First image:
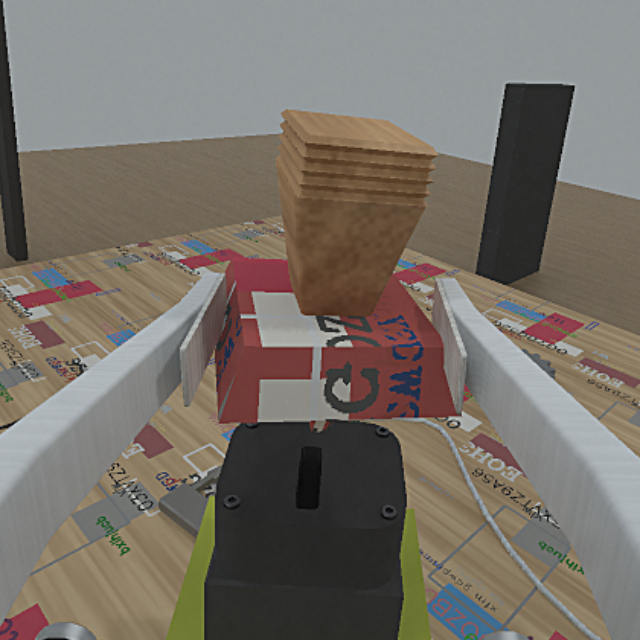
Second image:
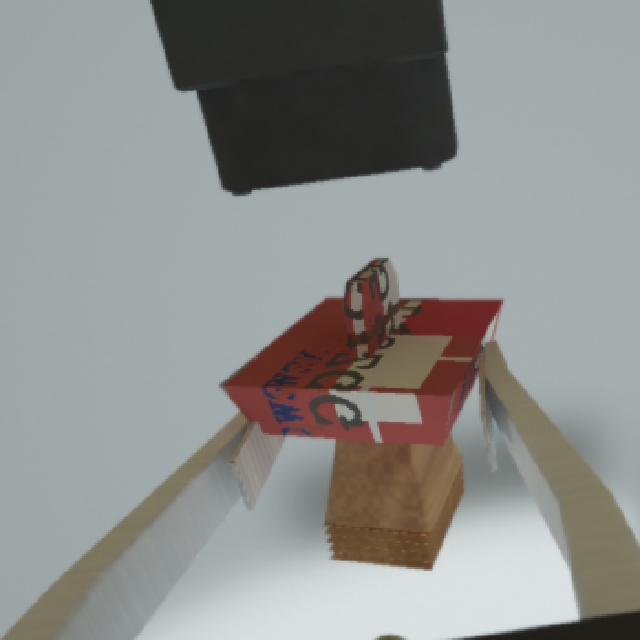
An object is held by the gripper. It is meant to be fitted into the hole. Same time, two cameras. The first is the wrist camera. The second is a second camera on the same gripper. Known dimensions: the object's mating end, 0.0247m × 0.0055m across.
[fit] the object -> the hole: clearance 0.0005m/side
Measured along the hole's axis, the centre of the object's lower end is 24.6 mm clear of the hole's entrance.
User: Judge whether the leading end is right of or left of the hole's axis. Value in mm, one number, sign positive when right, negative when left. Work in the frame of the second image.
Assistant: 0

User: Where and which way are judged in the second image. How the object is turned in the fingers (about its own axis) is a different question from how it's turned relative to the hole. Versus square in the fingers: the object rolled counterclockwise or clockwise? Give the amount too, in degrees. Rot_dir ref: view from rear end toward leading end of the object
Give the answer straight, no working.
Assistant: counterclockwise, 14°

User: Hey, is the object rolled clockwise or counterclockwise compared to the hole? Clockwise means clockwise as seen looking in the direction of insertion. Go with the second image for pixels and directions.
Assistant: counterclockwise

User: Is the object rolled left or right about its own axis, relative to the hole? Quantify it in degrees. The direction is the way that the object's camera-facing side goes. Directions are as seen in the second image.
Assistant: left, 14°

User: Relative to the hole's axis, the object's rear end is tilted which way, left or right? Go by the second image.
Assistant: left

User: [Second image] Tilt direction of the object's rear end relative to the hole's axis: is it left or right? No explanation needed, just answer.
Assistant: left

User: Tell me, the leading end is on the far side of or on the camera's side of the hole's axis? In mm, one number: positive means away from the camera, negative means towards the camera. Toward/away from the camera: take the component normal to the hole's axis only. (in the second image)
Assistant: -3

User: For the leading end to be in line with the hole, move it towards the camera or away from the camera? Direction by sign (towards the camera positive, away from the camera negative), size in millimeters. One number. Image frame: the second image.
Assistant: -3

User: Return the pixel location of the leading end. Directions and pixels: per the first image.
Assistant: [313, 408]

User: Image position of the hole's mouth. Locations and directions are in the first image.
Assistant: [309, 475]

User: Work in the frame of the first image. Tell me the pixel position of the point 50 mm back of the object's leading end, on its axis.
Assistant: [338, 233]

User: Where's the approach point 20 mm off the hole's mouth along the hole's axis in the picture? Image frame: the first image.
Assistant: [313, 416]

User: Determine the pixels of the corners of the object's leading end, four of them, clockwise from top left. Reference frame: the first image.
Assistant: [299, 388], [314, 387], [328, 431], [311, 432]

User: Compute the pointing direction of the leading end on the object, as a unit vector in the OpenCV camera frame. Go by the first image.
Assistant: [-0.14, 0.94, 0.33]

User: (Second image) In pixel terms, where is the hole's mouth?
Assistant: [349, 165]

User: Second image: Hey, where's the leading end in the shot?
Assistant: [368, 269]

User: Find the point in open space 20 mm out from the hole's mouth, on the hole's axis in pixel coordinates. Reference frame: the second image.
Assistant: [366, 248]

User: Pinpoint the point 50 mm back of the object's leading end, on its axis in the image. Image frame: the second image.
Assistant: [392, 446]

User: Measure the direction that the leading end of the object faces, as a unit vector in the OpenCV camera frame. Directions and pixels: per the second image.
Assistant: [-0.07, -0.92, -0.38]

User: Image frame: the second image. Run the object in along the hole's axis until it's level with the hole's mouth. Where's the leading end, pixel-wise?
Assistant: [348, 167]

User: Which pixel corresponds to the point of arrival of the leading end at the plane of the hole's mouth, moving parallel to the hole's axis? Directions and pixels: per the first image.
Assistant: [308, 483]
